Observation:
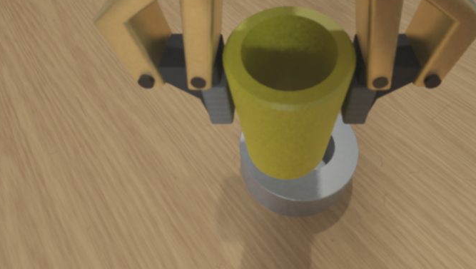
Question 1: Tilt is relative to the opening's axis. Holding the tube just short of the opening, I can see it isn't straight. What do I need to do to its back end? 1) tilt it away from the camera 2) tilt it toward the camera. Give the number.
1
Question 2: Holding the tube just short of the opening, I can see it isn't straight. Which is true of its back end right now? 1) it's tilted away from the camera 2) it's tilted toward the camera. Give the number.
2
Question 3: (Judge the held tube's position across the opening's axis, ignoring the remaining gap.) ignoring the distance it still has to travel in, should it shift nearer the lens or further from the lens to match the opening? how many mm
further from the lens, 29 mm
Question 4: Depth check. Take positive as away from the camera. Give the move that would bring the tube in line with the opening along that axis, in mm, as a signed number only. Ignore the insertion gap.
+29
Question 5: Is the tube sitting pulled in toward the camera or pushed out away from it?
Pulled in toward the camera, 29 mm.
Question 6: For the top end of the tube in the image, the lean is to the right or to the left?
left
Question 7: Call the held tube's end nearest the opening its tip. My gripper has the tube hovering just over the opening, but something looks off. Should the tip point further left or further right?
Further left.
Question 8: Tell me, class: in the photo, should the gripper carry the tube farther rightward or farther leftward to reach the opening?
It should carry it farther rightward.
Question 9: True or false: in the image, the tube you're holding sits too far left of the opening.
True
